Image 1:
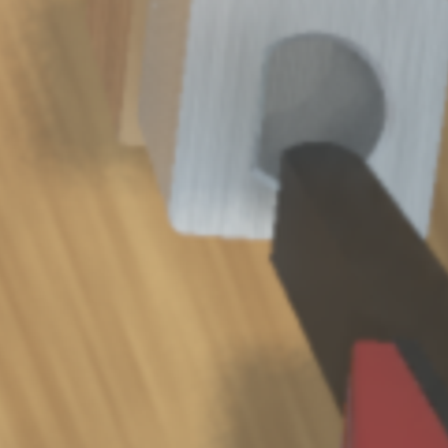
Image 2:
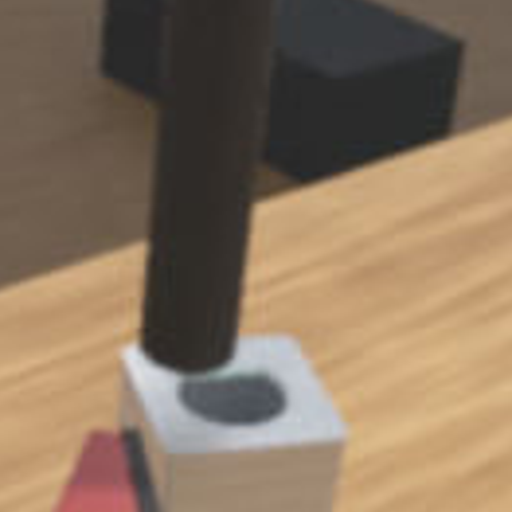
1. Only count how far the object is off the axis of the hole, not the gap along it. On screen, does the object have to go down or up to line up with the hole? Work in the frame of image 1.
Up

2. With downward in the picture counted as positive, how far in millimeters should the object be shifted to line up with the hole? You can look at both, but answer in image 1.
-7.9 mm

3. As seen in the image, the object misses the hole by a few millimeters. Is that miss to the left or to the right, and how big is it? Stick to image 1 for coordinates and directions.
To the left, 0.9 mm
